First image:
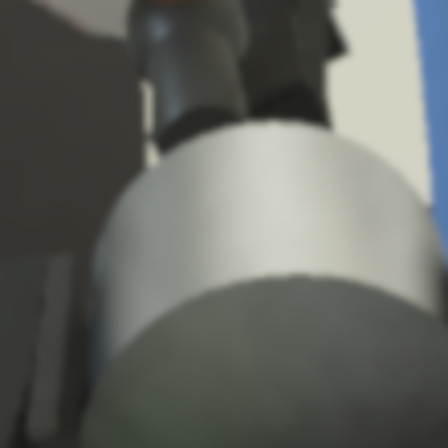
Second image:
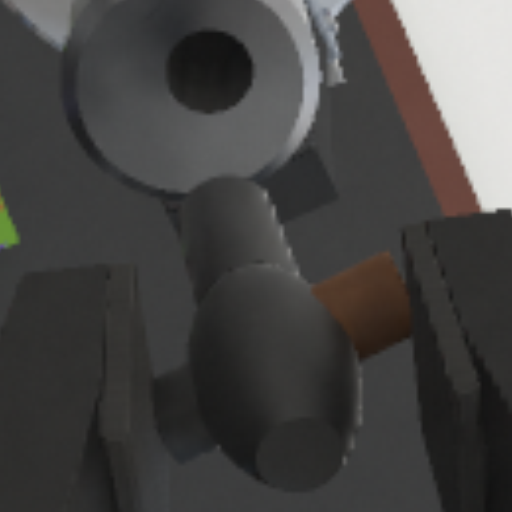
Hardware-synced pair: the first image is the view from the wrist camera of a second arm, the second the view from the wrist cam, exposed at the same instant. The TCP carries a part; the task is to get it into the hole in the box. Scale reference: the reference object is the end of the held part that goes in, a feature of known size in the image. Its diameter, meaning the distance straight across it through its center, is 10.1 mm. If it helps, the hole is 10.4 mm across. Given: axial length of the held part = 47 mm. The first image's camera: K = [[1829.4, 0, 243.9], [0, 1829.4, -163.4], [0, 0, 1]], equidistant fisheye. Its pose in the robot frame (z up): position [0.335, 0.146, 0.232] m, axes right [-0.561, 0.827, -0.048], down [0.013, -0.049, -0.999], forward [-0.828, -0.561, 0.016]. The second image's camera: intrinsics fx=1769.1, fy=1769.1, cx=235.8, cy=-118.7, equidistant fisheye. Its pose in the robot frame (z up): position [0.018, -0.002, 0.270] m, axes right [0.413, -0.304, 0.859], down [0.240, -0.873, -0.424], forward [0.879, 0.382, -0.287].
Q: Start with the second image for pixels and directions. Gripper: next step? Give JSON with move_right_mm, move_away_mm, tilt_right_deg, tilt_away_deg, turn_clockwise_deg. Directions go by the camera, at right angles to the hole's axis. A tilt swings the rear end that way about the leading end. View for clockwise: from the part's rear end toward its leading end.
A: {"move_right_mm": -0.4, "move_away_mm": -5.8, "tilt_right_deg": -5, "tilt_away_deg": -1, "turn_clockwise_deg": 0}
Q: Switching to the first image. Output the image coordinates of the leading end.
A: [205, 147]
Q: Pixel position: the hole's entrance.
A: [273, 247]
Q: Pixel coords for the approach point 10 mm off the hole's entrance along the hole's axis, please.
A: [267, 202]
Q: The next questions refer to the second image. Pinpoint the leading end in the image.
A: [225, 219]
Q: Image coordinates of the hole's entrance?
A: [209, 72]
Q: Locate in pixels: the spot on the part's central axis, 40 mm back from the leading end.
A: [286, 412]
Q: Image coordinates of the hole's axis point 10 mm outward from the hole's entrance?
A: [211, 100]
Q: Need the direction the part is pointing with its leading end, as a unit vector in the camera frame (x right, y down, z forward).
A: [-0.13, -0.22, 0.97]
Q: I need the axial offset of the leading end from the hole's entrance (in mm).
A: 30.2 mm
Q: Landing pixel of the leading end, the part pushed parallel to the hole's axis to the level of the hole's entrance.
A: [216, 118]
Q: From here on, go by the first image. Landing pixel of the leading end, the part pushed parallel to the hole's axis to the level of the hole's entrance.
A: [212, 272]
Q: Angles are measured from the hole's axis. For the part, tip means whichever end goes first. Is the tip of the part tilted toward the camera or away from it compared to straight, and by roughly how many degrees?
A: Away from the camera, 5°
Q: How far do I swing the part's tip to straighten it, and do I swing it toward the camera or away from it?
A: 5°, toward the camera
